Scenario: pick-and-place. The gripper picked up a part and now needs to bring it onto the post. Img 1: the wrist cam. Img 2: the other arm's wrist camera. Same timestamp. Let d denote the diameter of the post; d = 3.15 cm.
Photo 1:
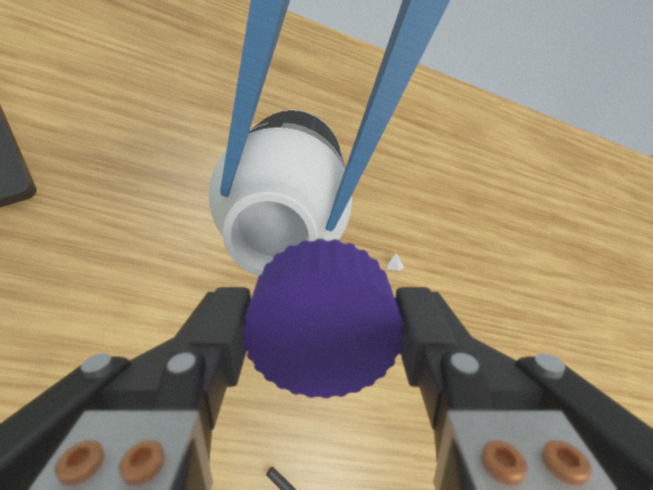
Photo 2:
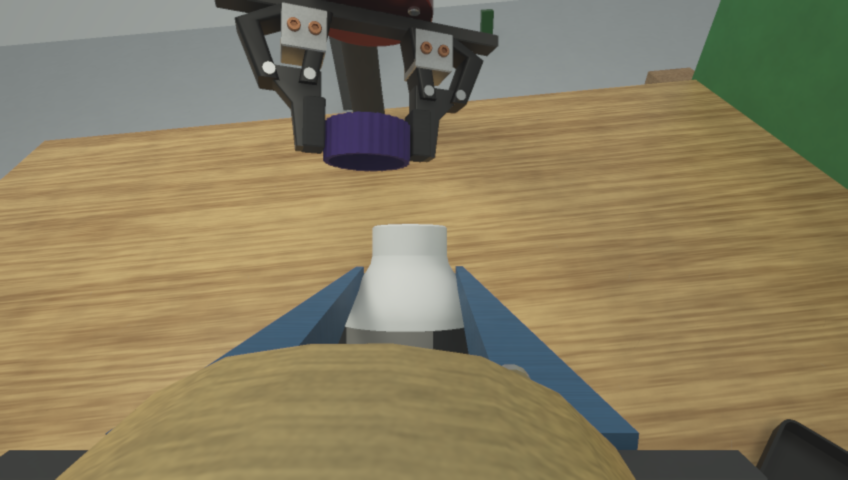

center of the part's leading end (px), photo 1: [323, 300]
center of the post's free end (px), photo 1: [270, 238]
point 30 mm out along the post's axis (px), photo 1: [255, 287]
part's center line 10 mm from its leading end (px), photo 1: [323, 324]
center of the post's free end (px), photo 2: [409, 226]
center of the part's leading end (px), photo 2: [366, 163]
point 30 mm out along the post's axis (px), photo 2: [409, 156]
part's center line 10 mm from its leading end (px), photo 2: [367, 139]
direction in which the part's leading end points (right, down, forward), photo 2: [-0.01, 1.00, -0.04]
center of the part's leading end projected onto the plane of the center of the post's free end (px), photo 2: [366, 227]
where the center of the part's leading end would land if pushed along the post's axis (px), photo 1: [322, 253]

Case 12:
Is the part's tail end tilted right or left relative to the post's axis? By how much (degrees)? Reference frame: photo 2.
1° right

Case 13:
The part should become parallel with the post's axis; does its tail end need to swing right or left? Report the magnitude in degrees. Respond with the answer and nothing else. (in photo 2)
1° left

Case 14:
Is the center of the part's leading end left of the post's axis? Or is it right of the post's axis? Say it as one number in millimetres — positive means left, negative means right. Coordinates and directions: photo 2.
18.1
